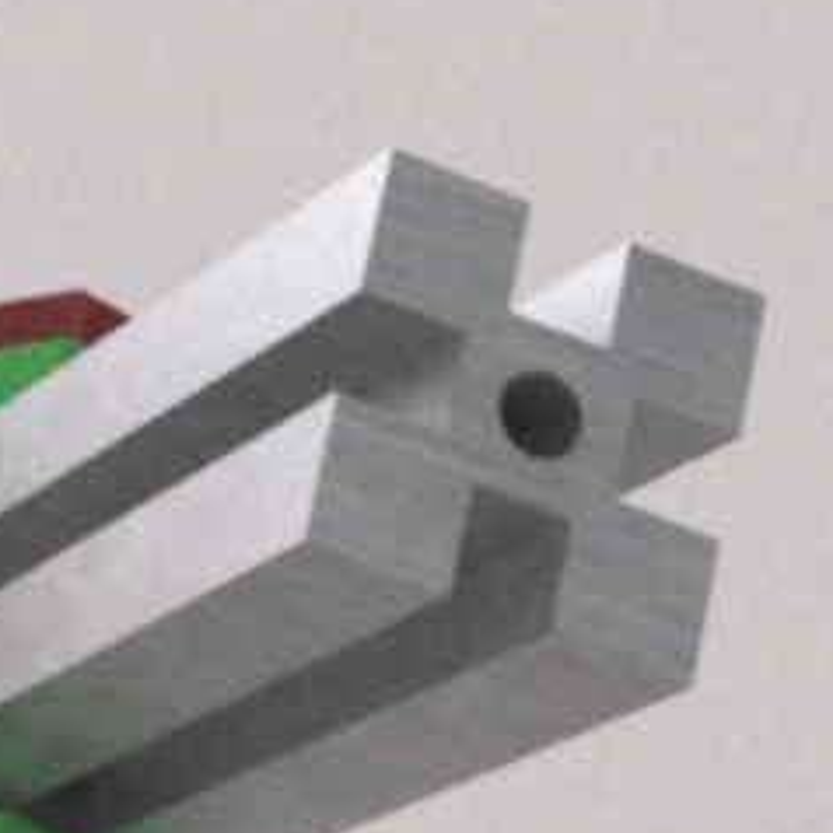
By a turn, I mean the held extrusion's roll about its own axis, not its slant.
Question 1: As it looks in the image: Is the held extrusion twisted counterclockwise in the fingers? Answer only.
no

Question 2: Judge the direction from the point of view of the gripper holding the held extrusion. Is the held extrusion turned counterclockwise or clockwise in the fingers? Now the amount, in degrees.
counterclockwise, 6°

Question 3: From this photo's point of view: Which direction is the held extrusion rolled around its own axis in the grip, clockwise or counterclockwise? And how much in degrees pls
clockwise, 6°
